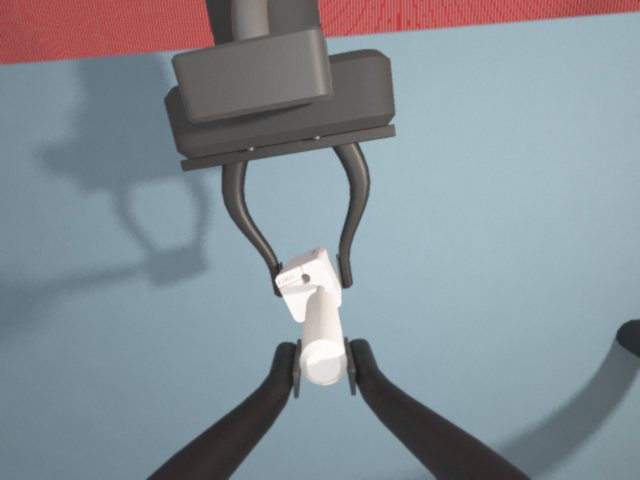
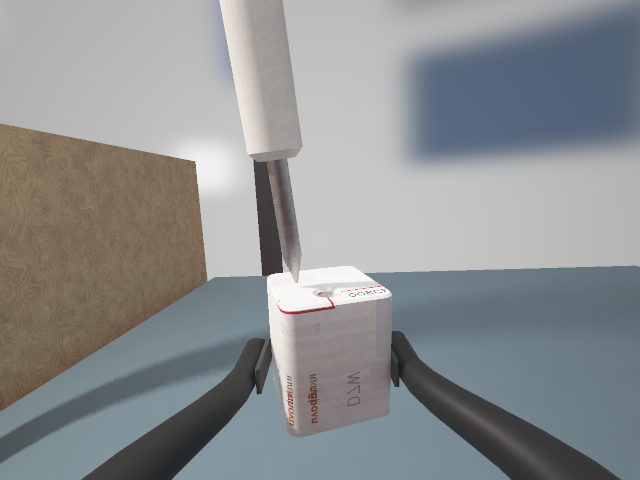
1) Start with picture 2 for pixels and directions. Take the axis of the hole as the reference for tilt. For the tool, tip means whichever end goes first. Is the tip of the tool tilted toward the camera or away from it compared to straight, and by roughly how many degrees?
Away from the camera, 5°

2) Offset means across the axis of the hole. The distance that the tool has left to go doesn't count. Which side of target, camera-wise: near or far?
Far.

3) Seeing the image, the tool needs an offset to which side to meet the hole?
The right

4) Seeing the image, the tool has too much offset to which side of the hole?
The left

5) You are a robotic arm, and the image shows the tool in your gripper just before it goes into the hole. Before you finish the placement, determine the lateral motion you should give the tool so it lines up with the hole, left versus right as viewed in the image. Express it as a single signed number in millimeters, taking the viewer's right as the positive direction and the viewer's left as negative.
+8 mm

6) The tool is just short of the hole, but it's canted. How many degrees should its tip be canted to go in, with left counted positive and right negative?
+6°

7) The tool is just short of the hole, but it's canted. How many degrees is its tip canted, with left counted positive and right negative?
-6°

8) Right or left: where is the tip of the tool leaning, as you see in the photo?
right
